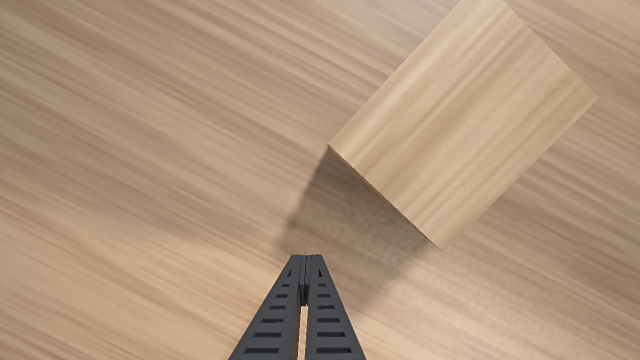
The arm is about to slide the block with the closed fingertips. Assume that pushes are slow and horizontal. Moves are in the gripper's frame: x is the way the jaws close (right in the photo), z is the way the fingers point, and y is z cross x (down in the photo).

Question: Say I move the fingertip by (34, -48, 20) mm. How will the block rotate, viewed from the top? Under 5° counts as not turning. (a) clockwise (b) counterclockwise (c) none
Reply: a

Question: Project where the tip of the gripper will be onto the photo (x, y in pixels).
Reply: (379, 154)

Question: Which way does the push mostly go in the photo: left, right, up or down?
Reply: up

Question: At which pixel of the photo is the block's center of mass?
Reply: (435, 127)

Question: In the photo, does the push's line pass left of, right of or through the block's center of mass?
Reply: Left of it

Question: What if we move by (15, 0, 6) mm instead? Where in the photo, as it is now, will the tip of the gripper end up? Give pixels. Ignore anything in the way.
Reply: (338, 256)

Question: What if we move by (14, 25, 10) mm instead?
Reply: (336, 286)

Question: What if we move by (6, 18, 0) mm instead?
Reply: (320, 292)

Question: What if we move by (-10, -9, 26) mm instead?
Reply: (291, 218)
